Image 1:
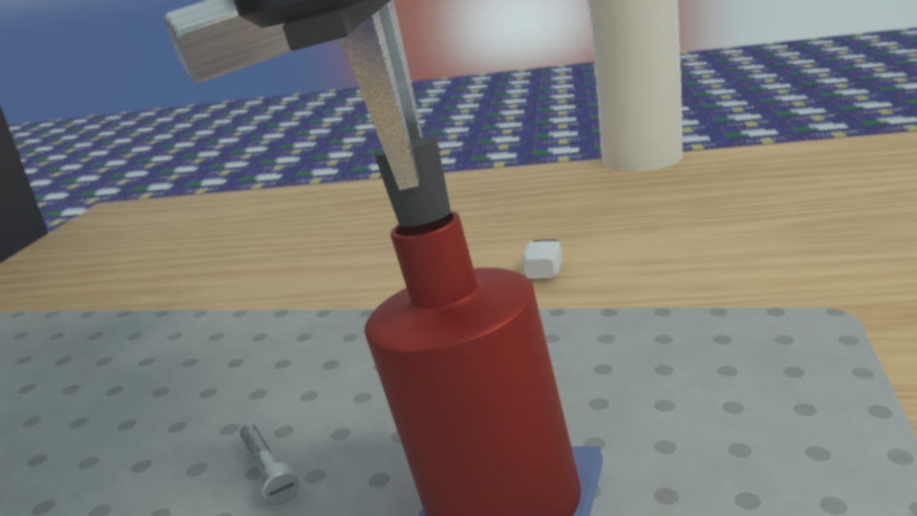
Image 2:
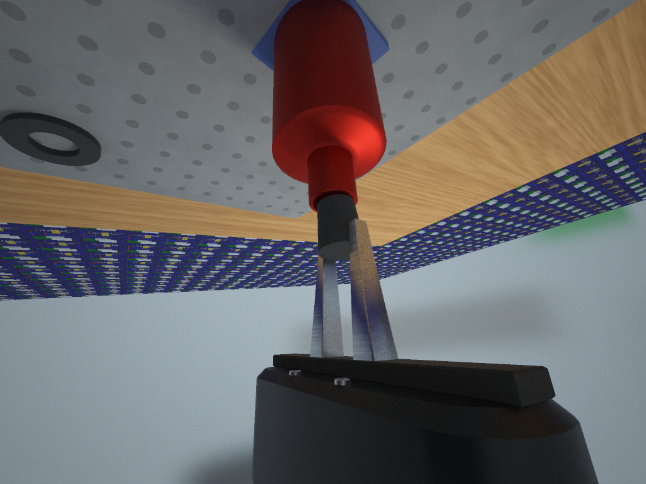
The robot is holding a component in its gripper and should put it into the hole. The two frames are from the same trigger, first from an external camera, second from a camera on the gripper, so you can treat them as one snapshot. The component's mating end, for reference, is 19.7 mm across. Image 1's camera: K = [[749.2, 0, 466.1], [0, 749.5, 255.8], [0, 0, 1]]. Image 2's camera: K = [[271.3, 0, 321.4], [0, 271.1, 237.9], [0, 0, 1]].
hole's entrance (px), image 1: [424, 223]
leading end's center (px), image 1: [424, 217]
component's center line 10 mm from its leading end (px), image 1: [416, 188]
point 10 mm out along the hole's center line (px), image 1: [416, 195]
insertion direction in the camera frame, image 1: [0.24, 0.90, 0.35]
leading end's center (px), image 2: [335, 205]
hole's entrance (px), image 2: [333, 203]
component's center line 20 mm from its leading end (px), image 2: [340, 242]
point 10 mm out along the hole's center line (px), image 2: [334, 221]
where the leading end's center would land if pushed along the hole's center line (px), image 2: [335, 202]
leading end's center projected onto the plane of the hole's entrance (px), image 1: [426, 221]
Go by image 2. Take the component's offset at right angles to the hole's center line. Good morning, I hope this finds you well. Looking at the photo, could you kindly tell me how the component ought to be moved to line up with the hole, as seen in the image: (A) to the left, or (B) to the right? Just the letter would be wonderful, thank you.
A
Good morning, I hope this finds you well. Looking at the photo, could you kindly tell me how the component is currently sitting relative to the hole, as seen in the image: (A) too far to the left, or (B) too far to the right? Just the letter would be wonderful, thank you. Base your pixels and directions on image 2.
B
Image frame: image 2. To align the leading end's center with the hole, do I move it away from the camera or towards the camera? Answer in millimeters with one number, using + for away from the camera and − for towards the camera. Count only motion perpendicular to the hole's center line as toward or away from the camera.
+1
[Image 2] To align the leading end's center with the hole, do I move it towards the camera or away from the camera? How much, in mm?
away, 1 mm
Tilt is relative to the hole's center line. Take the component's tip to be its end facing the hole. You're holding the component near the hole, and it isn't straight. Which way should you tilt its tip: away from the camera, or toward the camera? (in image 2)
toward
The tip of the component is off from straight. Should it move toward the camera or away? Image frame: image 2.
toward
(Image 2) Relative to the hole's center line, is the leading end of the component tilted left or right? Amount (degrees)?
left, 2°
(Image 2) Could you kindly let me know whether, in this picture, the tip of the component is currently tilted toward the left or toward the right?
The tip is tilted toward the left.
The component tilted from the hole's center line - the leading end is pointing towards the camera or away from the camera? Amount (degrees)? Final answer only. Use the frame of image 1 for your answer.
towards, 4°
